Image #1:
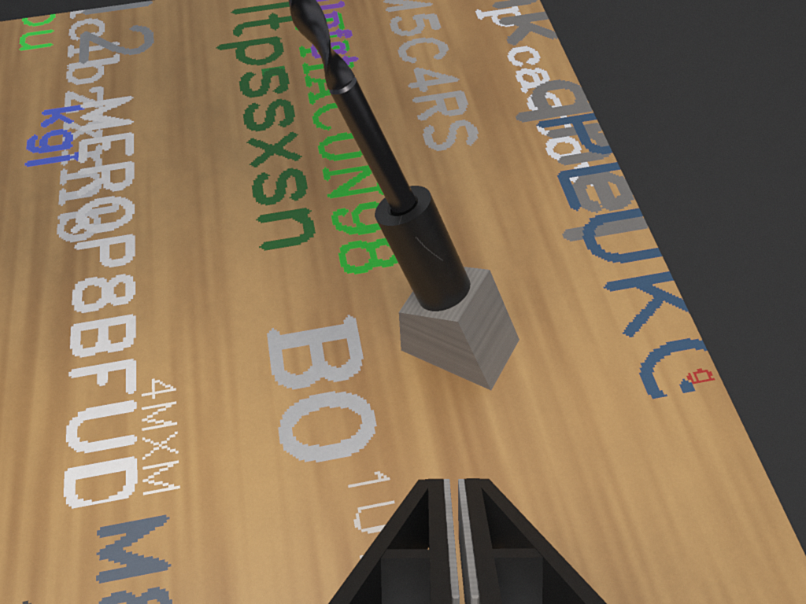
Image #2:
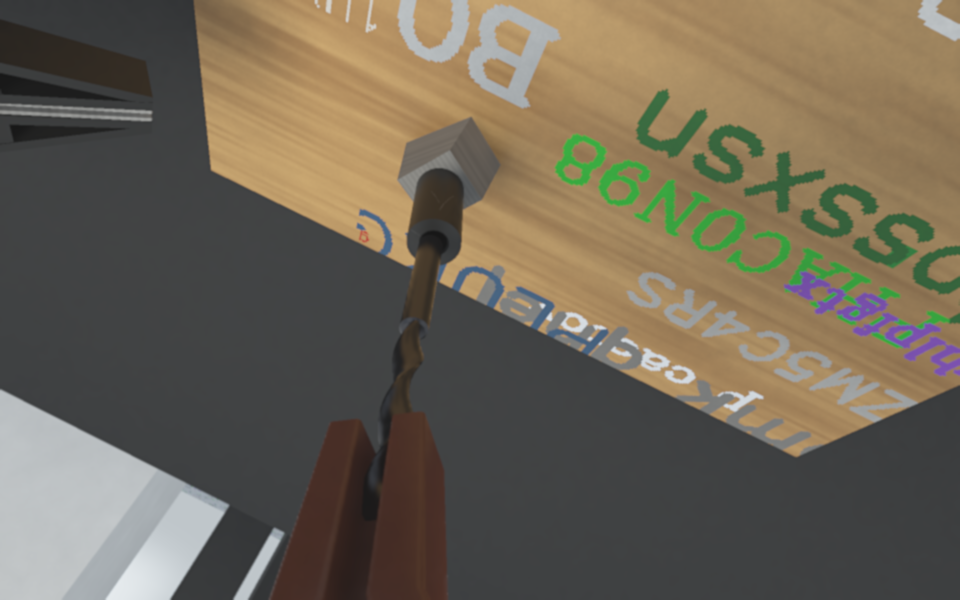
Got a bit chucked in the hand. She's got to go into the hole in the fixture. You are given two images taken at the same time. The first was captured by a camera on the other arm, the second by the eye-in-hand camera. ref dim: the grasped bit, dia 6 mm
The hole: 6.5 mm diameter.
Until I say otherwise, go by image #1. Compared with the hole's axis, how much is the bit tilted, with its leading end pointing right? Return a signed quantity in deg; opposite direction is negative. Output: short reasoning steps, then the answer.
Leading end at (404, 205)
30 mm back along its center line: (349, 97)
If it were straight, that would be at (350, 93)
The difference has a component of 2.9 px left
At about 4.94 px/mm, that's 2.9 / 4.94 = 0.6 mm
Its back end leans asin(0.6 / 30) = 1° that way, so its leading end points right
Answer: 1

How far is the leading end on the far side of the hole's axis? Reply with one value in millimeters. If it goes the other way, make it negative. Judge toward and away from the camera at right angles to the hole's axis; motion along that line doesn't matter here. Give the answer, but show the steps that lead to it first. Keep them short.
Image #1: leading end at (404, 205), hole at (402, 205)
Image #2: leading end at (430, 244), hole at (433, 243)
Let g be the gap along the axis, d the offset away from image #1's camera, and s the offset to the right in image #1
s ≈ 0.3 mm
In image #1 it looks -0.2 mm out along the axis: 0.83 g + 0.55 d = -0.2
In image #2 it looks -0.7 mm across the axis (right is positive): 1.0 d - 0.09 s = -0.7
Solving: g = 0.2 mm, d = -0.7 mm
Answer: -0.7

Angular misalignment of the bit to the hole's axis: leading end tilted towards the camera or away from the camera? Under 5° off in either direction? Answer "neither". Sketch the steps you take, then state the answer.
Leading end at (404, 205)
30 mm back along its center line: (349, 97)
If it were straight, that would be at (350, 93)
The difference has a component of 2.8 px towards the camera
At about 2.19 px/mm, that's 2.8 / 2.19 = 1.3 mm
Its back end leans asin(1.3 / 30) = 2° that way, so its leading end points away from the camera
Answer: neither
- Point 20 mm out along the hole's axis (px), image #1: (368, 133)
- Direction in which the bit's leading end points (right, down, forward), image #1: [0.37, 0.65, 0.66]
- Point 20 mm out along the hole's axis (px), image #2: (428, 292)
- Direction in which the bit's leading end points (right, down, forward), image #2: [0.04, -0.59, 0.80]
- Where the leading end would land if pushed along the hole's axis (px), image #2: (431, 243)
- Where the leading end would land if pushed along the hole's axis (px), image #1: (404, 206)
